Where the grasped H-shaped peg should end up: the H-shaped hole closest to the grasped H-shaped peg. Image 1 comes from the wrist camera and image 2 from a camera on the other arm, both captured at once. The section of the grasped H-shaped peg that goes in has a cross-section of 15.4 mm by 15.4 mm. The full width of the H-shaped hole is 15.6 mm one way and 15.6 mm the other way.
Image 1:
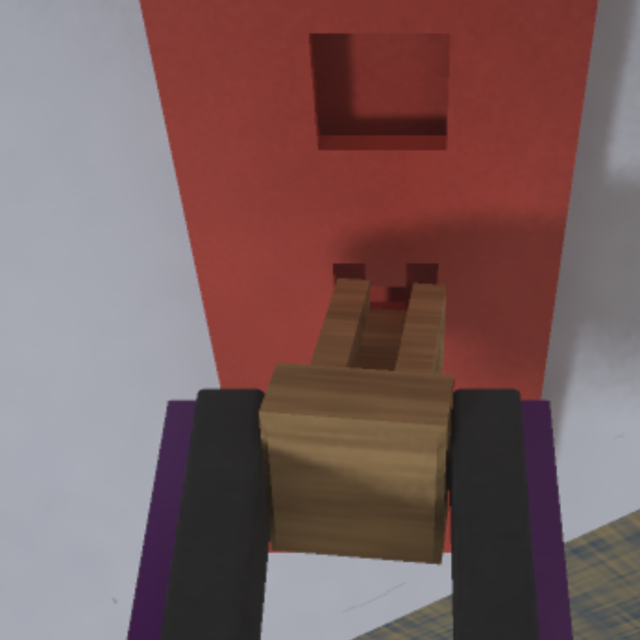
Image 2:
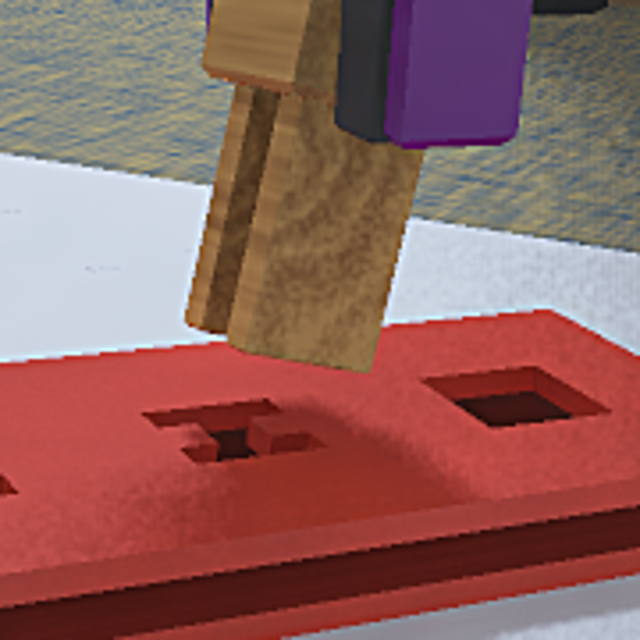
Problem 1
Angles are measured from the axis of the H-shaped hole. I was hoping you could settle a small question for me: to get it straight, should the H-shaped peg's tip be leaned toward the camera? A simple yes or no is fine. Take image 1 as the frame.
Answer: Yes

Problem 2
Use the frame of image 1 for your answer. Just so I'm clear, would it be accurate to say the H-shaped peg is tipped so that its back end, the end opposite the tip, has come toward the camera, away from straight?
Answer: Yes

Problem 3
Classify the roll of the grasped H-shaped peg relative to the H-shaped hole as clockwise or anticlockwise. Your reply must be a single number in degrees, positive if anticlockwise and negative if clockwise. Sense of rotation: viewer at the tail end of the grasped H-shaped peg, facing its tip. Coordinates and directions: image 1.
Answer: 0

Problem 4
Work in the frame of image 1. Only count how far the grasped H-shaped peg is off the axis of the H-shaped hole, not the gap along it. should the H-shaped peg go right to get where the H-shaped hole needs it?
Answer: no

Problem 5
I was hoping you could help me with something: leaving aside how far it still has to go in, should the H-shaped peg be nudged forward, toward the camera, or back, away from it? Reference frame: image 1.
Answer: back

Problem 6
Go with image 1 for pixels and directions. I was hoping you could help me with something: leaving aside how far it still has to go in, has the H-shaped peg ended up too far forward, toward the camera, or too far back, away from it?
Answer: forward

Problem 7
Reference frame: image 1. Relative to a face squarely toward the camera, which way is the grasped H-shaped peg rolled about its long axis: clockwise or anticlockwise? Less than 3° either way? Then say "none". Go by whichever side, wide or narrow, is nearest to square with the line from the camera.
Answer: Anticlockwise

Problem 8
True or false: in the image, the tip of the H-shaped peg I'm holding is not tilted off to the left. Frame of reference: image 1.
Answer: True

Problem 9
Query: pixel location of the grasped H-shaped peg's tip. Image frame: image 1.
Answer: (391, 327)

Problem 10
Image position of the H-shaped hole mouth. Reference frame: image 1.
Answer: (386, 301)

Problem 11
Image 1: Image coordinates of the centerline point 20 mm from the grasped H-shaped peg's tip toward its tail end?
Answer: (373, 407)

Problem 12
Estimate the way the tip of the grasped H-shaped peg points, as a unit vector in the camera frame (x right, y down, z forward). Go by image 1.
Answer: [0.11, -0.62, 0.78]

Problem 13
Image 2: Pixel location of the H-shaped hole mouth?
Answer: (233, 430)

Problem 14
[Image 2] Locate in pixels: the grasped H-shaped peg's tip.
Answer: (274, 349)

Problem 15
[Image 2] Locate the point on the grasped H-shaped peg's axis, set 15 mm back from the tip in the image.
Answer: (307, 211)

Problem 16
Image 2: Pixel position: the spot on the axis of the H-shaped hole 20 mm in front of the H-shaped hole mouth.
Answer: (241, 251)

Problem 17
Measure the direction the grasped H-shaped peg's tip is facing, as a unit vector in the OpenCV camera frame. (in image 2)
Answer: [-0.23, 0.95, 0.23]

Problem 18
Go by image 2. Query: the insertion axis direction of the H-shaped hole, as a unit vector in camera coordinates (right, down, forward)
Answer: [-0.06, 0.90, 0.43]

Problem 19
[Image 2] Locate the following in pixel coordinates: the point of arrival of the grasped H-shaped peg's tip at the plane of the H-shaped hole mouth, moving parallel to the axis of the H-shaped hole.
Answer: (270, 429)

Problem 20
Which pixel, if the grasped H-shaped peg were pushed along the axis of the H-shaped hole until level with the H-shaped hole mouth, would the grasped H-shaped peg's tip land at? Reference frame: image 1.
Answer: (392, 282)
